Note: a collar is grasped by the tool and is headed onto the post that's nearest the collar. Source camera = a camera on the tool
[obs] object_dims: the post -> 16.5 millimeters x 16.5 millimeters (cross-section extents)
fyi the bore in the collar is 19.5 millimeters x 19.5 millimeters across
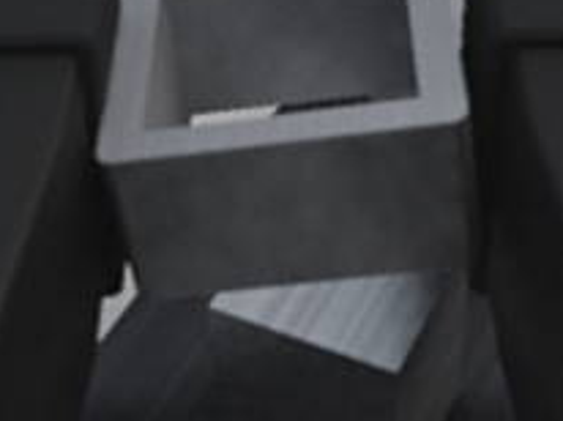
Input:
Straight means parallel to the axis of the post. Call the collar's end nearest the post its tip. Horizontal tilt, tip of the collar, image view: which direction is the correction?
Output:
Left
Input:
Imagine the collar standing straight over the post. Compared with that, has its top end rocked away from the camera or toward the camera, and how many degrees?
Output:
Away from the camera, 2 degrees.
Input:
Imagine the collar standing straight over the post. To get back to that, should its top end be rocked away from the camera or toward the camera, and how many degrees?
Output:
Toward the camera, 2 degrees.
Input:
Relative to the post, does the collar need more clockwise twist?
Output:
Yes.
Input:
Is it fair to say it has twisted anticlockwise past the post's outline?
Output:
Yes
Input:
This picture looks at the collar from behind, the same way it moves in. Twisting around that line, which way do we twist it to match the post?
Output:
Clockwise.
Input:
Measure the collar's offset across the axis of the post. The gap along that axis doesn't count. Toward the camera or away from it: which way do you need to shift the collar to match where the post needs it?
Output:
Toward
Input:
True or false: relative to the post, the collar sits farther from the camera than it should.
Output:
True
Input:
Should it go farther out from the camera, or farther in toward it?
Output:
Farther in toward the camera, 0.7 mm.
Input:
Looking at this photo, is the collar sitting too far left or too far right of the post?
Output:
It's sitting too far left.
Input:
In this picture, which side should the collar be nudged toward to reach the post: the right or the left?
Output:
It should be nudged toward the right.
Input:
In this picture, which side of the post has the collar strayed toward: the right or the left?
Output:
It has strayed toward the left.
